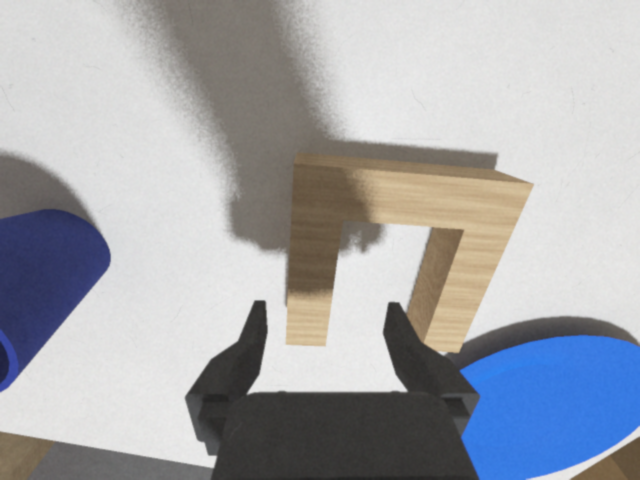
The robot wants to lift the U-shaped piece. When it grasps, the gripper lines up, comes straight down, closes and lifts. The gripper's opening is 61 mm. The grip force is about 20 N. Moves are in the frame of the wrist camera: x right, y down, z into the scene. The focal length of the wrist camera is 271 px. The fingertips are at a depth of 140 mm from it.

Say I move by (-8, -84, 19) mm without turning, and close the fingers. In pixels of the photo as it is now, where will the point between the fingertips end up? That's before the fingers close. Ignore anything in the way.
(312, 165)

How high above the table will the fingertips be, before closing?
7 mm

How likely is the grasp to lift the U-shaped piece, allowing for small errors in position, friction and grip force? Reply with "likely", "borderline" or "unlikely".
unlikely
